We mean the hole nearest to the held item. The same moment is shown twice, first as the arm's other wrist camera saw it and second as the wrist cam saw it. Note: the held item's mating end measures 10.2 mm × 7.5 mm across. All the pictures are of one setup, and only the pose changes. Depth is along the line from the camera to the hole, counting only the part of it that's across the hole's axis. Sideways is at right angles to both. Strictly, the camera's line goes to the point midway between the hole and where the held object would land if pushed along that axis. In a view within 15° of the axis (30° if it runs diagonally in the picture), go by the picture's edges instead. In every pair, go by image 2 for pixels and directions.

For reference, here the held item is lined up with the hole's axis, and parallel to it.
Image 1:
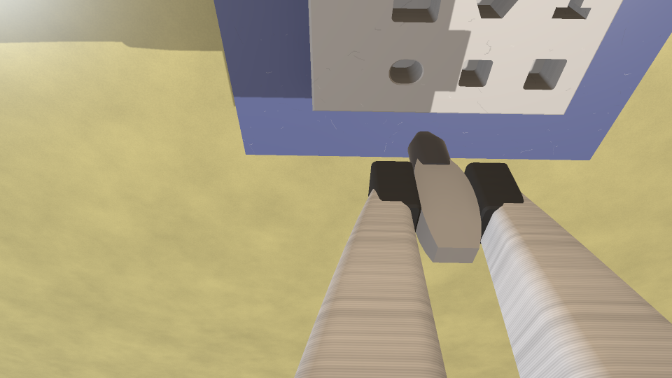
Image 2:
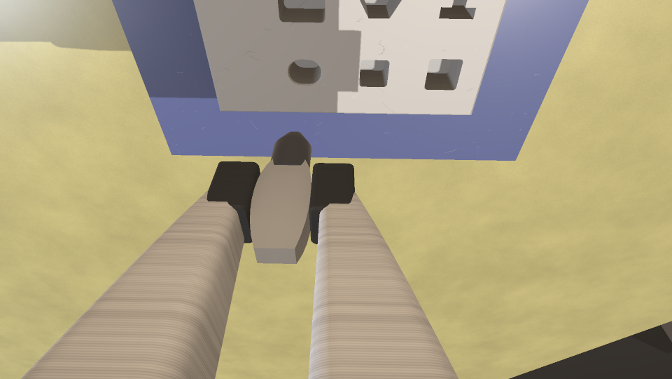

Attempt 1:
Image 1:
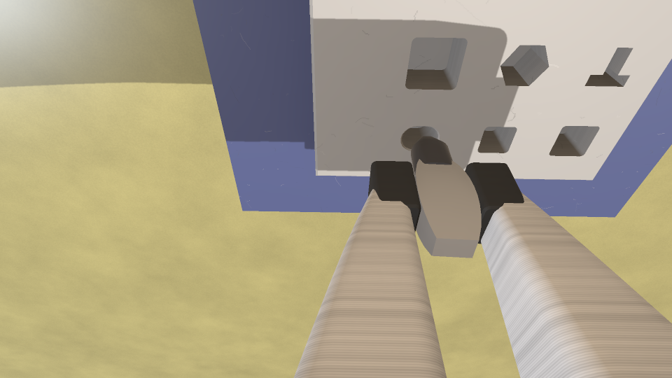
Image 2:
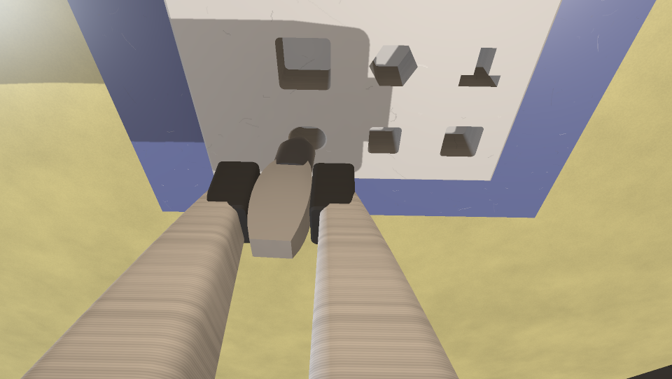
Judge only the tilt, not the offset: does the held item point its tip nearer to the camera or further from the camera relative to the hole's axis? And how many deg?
further, 4°
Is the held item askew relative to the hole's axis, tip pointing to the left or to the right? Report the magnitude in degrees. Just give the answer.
right, 3°
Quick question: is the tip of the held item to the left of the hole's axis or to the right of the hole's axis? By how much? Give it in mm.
left, 2.3 mm
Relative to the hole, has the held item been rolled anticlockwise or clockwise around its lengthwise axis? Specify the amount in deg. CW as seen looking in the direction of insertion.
0°
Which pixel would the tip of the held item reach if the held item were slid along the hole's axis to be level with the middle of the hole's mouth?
(302, 119)
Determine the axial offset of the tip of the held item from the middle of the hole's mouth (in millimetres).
11.7 mm

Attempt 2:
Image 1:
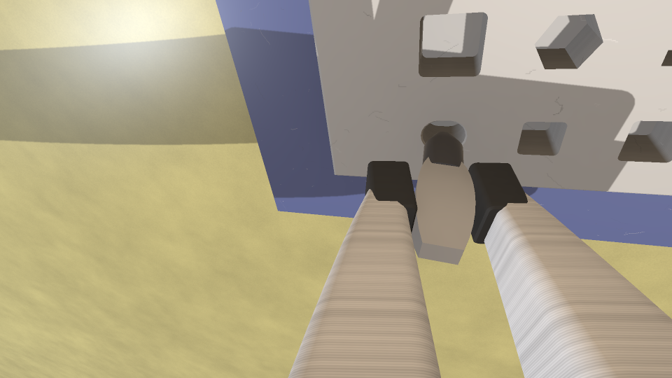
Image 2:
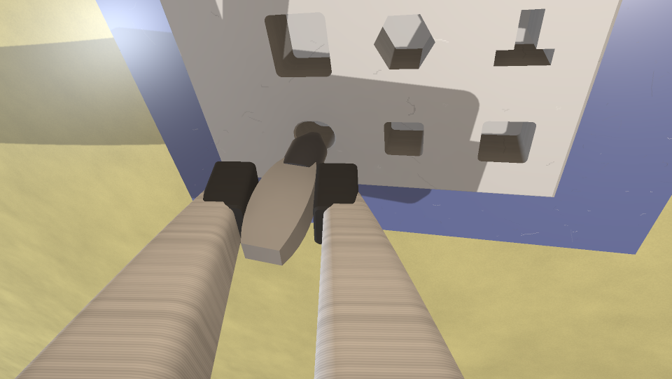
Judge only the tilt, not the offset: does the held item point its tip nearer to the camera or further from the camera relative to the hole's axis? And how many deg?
nearer, 3°
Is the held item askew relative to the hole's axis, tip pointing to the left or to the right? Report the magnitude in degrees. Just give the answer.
left, 3°
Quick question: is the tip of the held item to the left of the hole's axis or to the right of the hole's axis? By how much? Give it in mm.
0.0 mm
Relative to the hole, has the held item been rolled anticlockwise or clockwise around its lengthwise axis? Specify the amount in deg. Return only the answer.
clockwise, 8°
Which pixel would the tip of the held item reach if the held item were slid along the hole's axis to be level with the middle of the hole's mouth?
(314, 136)
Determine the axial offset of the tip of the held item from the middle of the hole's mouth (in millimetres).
0.3 mm

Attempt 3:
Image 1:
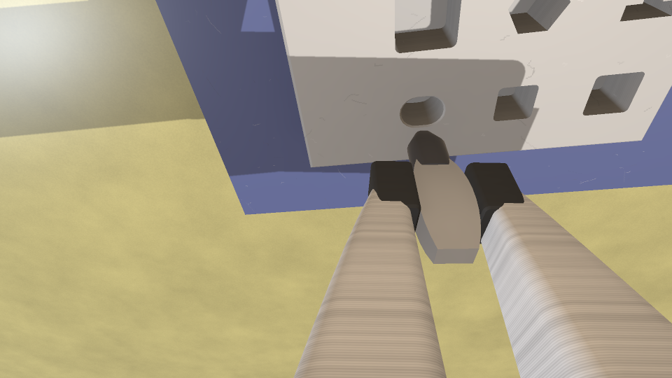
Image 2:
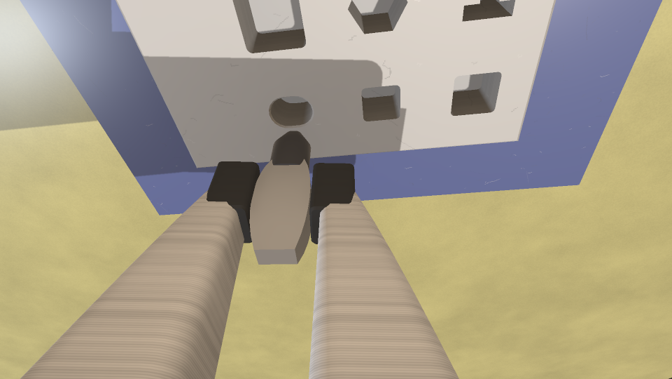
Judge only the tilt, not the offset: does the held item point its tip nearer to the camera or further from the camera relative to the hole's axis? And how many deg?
nearer, 2°
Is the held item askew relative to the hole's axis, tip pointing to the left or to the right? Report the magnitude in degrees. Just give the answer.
left, 1°
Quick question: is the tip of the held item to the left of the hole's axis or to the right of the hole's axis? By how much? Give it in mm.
right, 1.9 mm
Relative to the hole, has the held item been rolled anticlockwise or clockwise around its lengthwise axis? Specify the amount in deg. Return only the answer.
clockwise, 5°
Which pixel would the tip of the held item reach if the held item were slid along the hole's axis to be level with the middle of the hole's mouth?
(294, 130)
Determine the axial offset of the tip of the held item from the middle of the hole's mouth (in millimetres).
2.8 mm
